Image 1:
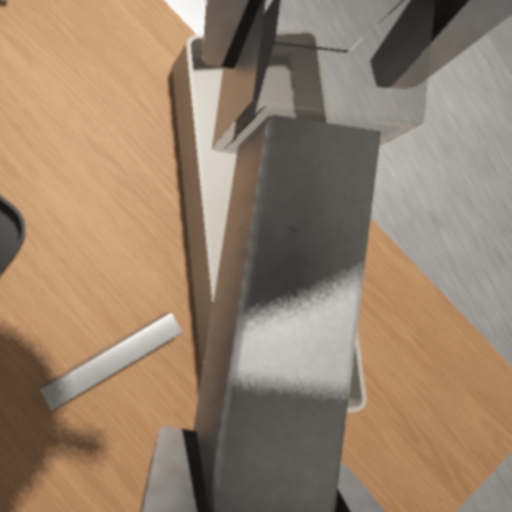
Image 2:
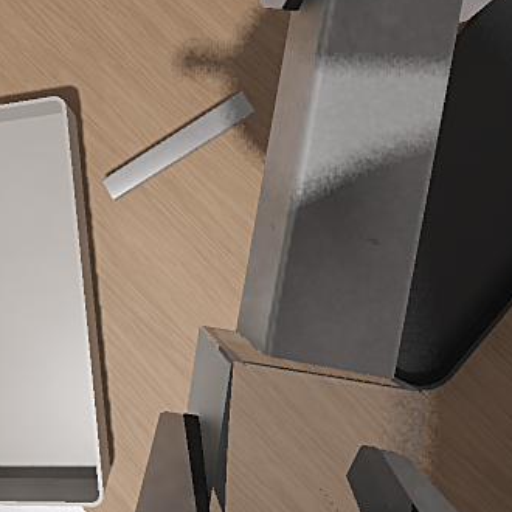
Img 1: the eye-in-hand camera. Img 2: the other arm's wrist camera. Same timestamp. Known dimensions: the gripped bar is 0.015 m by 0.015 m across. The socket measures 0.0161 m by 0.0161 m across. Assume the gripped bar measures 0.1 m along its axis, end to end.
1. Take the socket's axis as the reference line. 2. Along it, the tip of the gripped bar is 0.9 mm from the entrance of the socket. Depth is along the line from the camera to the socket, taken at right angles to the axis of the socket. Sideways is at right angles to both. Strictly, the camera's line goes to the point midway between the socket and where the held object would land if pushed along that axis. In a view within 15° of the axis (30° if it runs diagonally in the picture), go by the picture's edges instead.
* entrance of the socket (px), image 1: (300, 140)
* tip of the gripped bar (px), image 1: (302, 140)
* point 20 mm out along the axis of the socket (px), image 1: (285, 267)
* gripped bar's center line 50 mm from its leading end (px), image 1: (253, 483)
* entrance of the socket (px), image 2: (294, 353)
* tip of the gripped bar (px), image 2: (305, 351)
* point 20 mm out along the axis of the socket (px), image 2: (317, 207)
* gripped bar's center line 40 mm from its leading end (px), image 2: (360, 47)
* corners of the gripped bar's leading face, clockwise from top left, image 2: (234, 329), (339, 348), (397, 380), (264, 355)
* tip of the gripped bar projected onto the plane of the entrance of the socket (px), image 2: (304, 358)
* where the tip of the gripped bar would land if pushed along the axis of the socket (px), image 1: (302, 135)
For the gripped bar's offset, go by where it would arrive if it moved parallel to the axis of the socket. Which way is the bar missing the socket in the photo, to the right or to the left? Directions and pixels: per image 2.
It's missing it to the right.
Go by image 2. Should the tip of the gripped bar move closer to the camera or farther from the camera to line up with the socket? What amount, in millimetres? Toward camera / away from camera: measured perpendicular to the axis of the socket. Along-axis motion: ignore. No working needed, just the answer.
farther, 1.7 mm
